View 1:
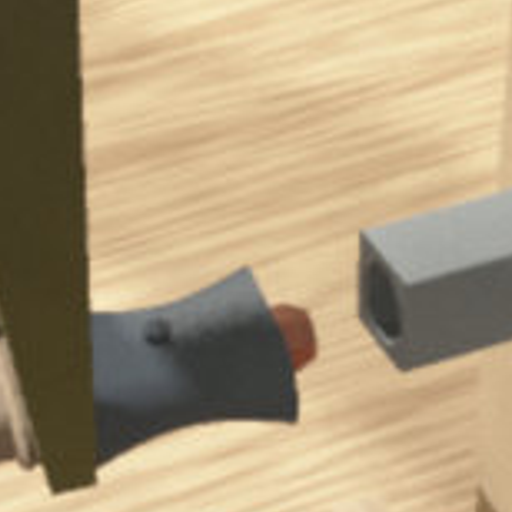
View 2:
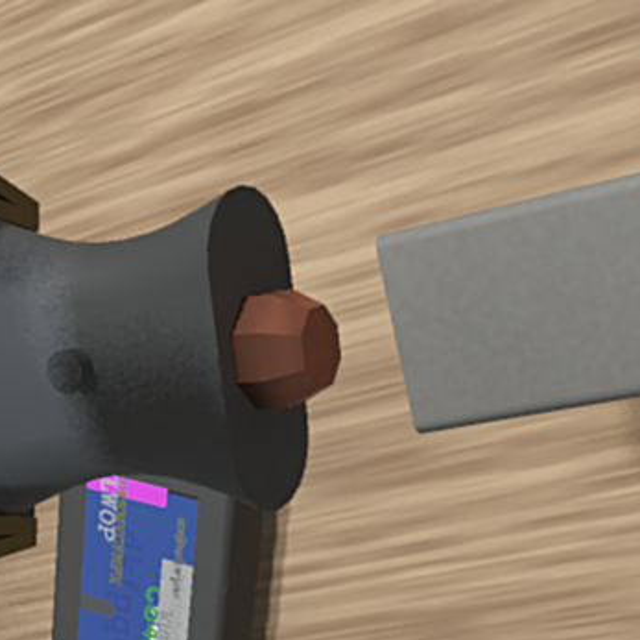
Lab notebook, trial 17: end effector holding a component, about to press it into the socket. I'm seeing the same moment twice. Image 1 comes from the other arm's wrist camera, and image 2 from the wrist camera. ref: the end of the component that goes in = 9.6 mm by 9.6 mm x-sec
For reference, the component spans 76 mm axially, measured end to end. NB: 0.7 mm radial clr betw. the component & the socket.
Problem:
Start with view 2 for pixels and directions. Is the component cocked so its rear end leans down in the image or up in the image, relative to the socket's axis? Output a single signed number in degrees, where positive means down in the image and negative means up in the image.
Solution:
-7

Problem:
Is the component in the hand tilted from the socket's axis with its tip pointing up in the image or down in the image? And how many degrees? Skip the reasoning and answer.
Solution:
Down, 7°

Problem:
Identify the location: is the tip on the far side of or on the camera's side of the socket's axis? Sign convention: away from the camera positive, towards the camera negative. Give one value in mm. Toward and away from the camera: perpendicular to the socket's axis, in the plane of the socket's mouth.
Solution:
+2.0

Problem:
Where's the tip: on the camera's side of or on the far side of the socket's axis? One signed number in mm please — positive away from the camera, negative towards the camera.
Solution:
+2.0

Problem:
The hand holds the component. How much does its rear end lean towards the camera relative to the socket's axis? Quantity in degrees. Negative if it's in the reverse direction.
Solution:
-1
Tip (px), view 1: (310, 334)
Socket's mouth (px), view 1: (381, 302)
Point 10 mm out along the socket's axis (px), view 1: (316, 321)
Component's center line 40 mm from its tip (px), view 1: (31, 398)
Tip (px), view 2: (321, 346)
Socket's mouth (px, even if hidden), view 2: (432, 324)
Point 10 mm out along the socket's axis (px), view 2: (321, 347)
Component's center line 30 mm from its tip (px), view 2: (37, 364)
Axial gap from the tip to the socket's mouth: 10.9 mm
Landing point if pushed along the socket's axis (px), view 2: (441, 322)
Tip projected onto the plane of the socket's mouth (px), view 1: (380, 314)
